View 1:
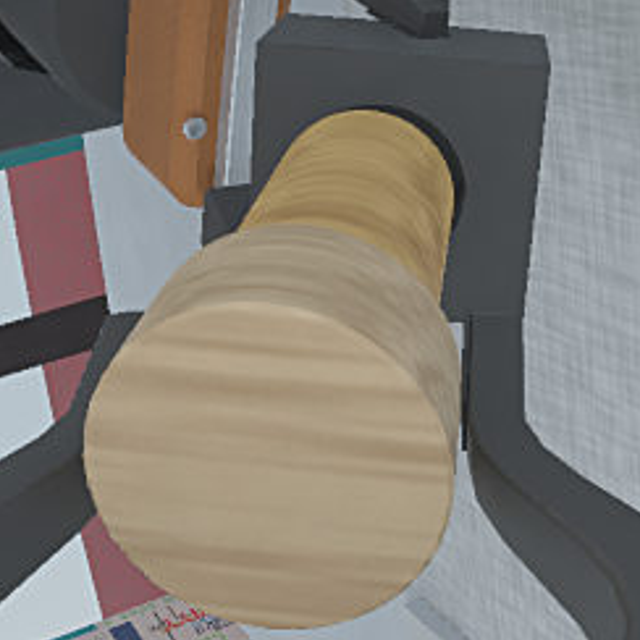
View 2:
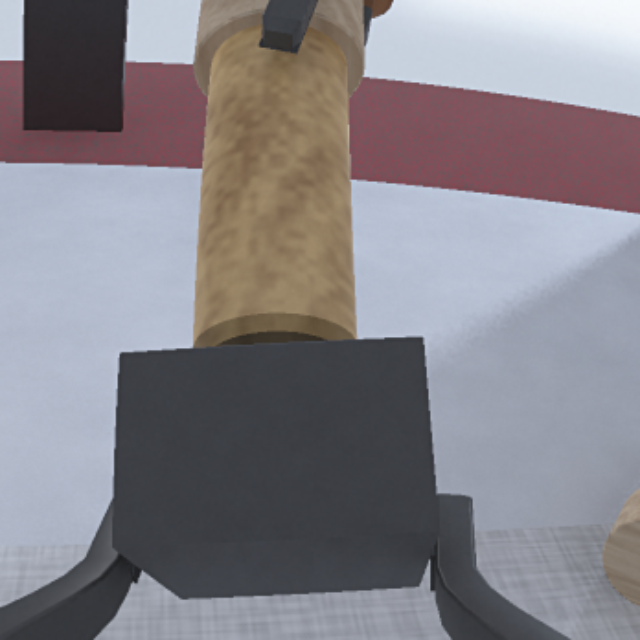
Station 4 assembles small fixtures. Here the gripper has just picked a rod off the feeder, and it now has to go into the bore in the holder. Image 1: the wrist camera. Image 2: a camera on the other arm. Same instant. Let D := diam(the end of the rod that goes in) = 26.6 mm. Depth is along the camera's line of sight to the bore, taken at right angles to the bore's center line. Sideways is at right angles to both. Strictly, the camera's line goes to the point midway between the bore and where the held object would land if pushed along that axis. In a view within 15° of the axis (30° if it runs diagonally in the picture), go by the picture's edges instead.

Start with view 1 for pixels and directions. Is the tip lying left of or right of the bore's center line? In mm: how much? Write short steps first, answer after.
Tip at (365, 193), bore at (377, 189)
Gap along the axis ≈ 5.5 mm
Pushed straight in, it lands at (369, 183)
Its miss has a component of 9.8 px left
Scale that way ≈ 6.49 px/mm
Offset = 9.8 / 6.49 = 1.5 mm
So: left, 1.5 mm
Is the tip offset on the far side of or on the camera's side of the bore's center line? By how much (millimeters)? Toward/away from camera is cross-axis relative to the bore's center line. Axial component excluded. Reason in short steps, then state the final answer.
View 1: tip at (365, 193), bore at (377, 189)
View 2: tip at (275, 362), bore at (282, 396)
Let g be the gap along the axis, d the offset away from view 1's camera, and s the offset to the right in view 1
s ≈ -1.5 mm
In view 1 it looks 1.1 mm out along the axis: 0.31 g + 0.95 d + 0.01 s = 1.1
In view 2 it looks 5.5 mm out along the axis: 0.93 g + 0.12 d - 0.35 s = 5.5
Solving: g = 5.4 mm, d = -0.6 mm
So: camera's side, 0.6 mm
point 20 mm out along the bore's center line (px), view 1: (363, 232)
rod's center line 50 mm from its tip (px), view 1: (316, 328)
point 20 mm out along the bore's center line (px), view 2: (281, 286)
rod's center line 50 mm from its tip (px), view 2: (277, 118)
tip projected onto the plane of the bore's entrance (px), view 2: (275, 393)
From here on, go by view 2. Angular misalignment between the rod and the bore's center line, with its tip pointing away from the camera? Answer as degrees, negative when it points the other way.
0
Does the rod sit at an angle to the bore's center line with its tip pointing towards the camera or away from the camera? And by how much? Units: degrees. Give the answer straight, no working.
0°
